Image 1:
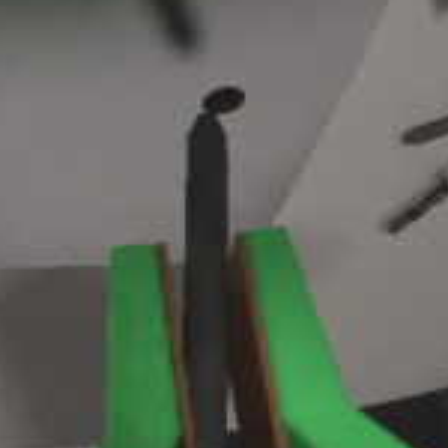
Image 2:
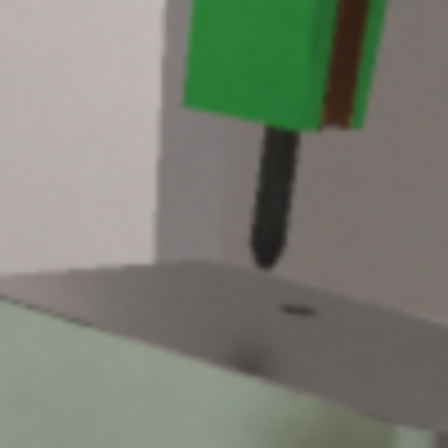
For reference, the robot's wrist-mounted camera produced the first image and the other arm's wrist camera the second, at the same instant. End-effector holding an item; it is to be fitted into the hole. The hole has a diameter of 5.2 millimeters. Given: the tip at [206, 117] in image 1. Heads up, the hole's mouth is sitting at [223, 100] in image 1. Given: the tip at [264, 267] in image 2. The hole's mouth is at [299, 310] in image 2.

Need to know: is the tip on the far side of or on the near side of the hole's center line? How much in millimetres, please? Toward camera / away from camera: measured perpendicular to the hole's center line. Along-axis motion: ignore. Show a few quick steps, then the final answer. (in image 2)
Image 2: tip at [264, 267], hole at [299, 310]
Image 1: tip at [206, 117], hole at [223, 100]
Let g be the gap along the axis, d the offset away from image 2's camera, and s the offset to the right in image 2
s ≈ -5.0 mm
In image 2 it looks 4.6 mm out along the axis: 0.98 g + 0.19 d = 4.6
In image 1 it looks -2.3 mm across the axis (right is positive): 0.98 d + 0.22 s = -2.3
Solving: g = 4.9 mm, d = -1.2 mm
=> near side, 1.2 mm
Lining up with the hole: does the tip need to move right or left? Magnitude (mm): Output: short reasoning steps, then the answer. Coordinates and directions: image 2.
Tip at [264, 267], hole at [299, 310]
Gap along the axis ≈ 5.0 mm
Pushed straight in, it lands at [258, 306]
Its miss has a component of 40.6 px left
Scale that way ≈ 8.1 px/mm
Offset = 40.6 / 8.1 = 5.0 mm
=> right, 5.0 mm
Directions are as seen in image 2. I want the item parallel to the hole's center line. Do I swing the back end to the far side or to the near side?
far side
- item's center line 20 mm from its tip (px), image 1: [206, 288]
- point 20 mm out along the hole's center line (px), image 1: [259, 250]
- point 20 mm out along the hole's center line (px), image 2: [323, 151]
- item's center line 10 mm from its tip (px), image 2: [274, 190]
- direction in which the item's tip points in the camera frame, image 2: [-0.13, 0.93, 0.34]
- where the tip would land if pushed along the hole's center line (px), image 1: [198, 82]
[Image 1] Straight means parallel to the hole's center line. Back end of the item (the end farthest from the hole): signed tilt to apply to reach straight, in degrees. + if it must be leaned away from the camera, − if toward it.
-2°
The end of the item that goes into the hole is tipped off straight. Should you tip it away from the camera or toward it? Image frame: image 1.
away
